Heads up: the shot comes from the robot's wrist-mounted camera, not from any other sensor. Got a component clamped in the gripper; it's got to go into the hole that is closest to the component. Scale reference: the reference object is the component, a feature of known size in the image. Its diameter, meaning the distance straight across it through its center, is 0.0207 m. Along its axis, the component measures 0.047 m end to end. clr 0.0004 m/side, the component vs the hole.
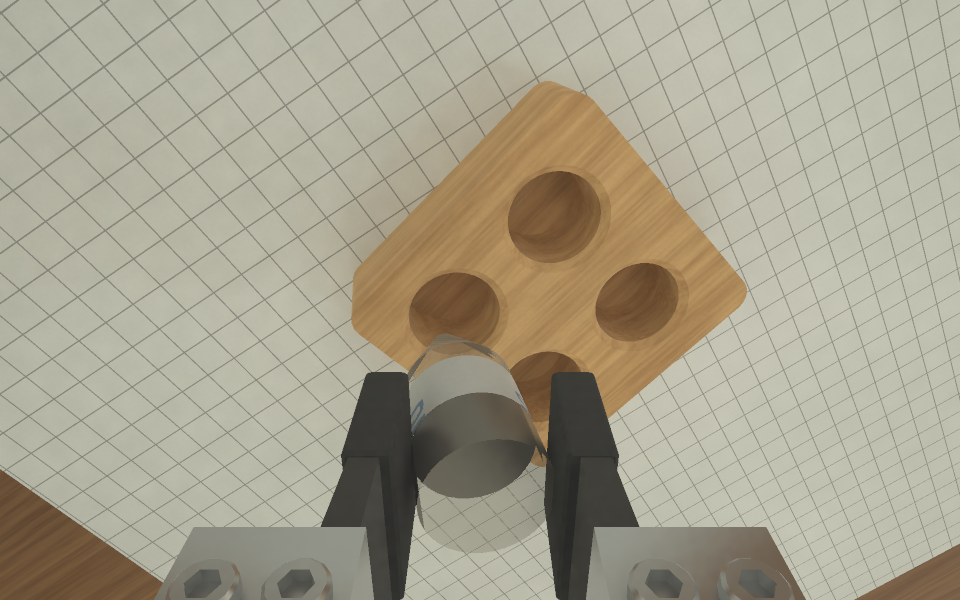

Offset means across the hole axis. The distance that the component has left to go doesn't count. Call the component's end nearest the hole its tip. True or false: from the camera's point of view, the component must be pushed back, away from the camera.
True
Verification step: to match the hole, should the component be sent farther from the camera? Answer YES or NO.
YES
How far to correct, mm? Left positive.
-3.9 mm
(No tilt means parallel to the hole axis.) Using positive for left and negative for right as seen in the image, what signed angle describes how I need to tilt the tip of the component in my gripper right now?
-2°
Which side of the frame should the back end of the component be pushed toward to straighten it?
Left
